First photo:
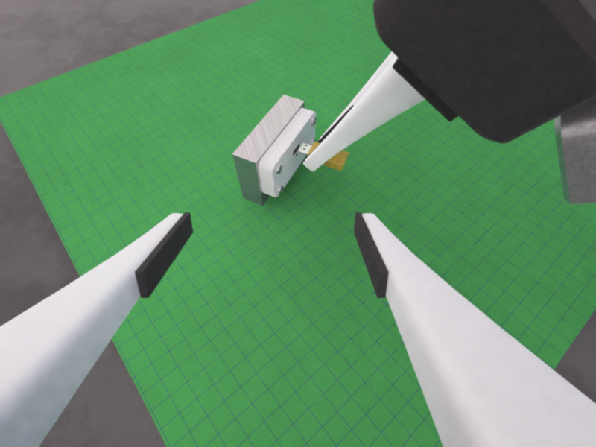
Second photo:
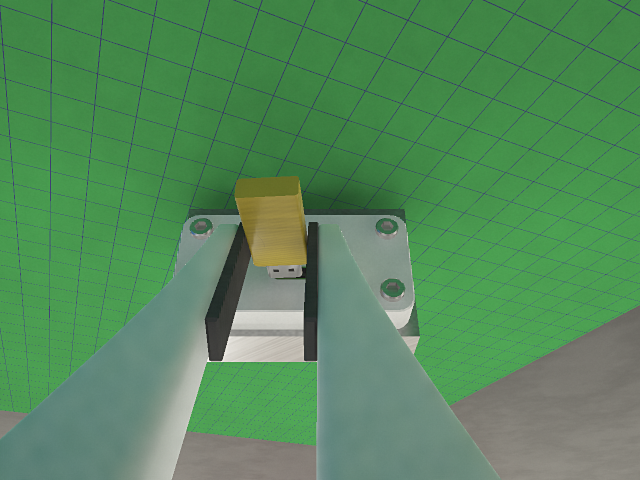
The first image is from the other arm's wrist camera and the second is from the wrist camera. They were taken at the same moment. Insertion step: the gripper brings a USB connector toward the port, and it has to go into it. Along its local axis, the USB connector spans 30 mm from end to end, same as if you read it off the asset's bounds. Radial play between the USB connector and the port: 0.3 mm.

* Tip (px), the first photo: x=300, y=147
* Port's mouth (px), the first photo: x=296, y=149
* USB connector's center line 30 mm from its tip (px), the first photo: x=344, y=161
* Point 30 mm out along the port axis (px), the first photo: x=339, y=164
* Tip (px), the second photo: x=285, y=274
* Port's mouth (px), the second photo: x=291, y=272
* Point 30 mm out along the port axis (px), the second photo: x=285, y=194
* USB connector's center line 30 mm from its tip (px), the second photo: x=267, y=188
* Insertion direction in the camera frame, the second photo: [0.00, 0.59, 0.81]
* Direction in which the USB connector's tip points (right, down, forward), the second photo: [0.07, 0.62, 0.78]
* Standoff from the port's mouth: 0.002 m
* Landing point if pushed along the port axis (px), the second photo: x=286, y=278
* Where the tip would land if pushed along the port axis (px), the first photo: x=297, y=146
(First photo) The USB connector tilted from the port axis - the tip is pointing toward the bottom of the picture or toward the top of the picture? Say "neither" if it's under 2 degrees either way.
neither
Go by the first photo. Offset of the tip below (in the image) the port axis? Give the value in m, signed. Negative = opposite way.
-0.002
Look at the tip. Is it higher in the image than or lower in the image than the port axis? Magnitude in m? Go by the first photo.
Higher, 0.002 m
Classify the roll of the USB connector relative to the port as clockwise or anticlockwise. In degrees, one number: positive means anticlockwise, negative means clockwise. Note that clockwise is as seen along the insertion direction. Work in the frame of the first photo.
0
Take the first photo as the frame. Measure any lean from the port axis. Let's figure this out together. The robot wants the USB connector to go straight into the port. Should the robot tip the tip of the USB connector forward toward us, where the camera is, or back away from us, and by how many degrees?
Back away from us, 5 degrees.
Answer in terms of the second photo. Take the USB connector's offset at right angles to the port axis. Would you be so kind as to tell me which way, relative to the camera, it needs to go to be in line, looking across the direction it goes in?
Away from the camera
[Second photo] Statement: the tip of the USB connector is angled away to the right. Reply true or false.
true
